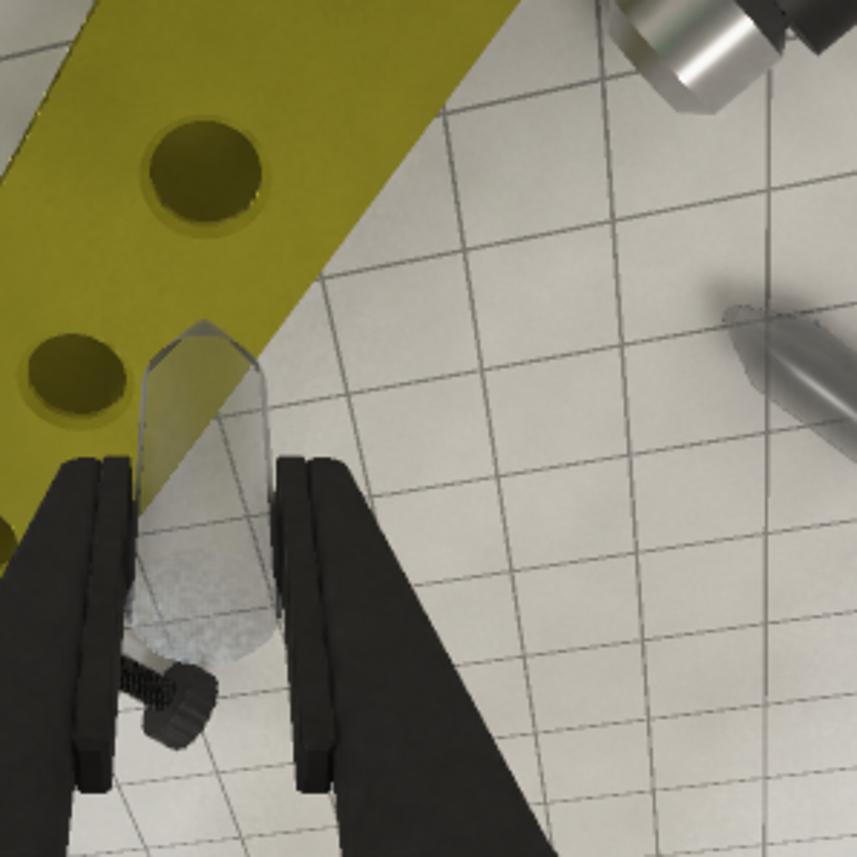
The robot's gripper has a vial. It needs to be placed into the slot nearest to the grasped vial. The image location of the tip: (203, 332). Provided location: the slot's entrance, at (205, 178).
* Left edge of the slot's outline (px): (149, 171)
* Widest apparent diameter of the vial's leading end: 29 px
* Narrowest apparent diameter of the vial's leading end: 25 px
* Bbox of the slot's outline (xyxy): [149, 124, 261, 230]
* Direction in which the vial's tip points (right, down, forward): [0.00, -0.59, 0.81]
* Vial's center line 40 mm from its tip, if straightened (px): (174, 605)
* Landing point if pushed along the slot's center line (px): (216, 219)

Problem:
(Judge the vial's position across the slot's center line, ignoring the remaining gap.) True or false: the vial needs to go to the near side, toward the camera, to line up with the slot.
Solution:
True

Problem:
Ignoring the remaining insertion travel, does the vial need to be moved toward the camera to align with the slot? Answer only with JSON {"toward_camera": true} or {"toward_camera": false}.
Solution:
{"toward_camera": true}

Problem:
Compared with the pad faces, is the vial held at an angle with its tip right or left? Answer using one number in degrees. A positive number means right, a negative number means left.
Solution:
0

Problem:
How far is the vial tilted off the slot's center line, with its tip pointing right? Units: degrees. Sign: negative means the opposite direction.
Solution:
-3

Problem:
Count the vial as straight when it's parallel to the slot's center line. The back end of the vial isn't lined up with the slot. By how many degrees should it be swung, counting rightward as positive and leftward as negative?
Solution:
-3°
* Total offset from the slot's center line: 5 mm
